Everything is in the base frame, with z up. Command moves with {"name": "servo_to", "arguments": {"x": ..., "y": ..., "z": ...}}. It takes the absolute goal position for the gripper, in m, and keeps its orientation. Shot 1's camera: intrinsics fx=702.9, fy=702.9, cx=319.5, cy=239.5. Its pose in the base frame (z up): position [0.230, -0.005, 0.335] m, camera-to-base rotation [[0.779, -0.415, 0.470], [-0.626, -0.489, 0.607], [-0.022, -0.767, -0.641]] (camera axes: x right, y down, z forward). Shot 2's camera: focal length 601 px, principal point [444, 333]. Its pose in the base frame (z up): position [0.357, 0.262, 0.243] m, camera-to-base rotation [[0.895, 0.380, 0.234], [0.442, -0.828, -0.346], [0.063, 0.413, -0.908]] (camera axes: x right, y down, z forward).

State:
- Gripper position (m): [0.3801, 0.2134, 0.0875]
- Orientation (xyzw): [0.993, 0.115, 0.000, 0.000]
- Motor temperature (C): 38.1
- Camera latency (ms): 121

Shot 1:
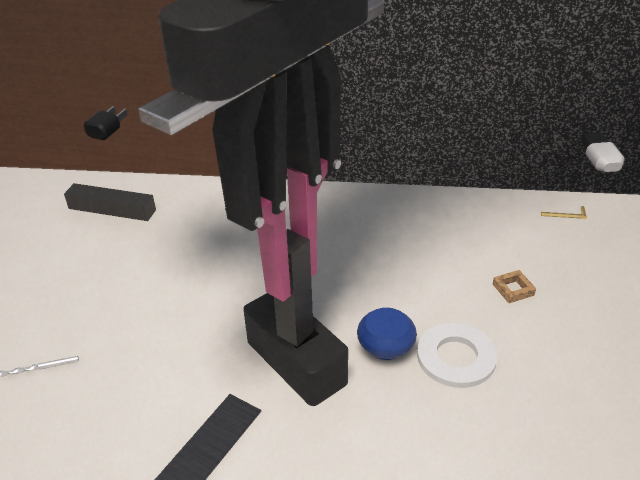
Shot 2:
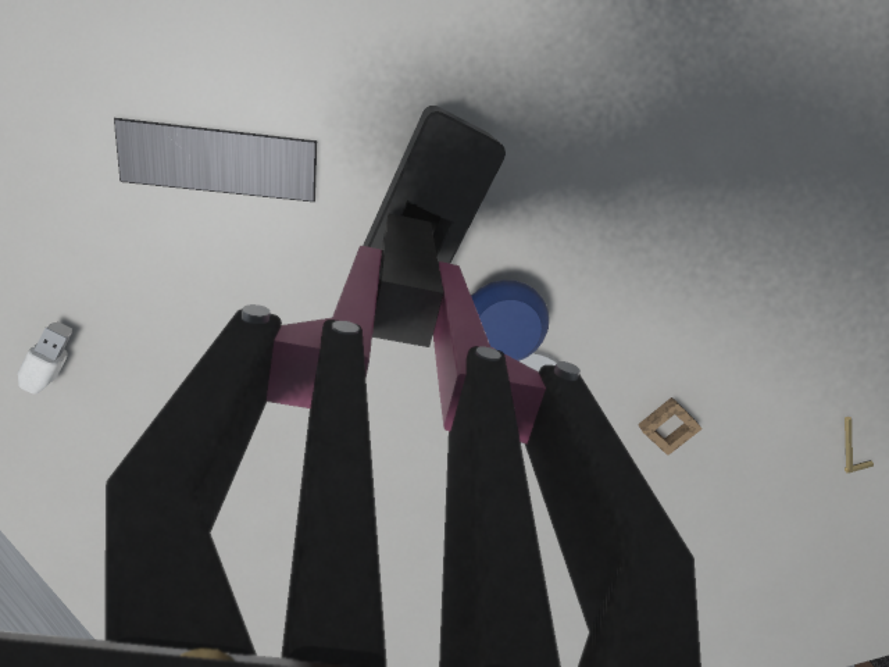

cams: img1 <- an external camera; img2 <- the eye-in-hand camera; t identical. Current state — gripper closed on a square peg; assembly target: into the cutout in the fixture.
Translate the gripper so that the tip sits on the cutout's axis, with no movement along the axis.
{"name": "servo_to", "arguments": {"x": 0.3844, "y": 0.2157, "z": 0.0875}}
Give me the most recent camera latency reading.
121 ms
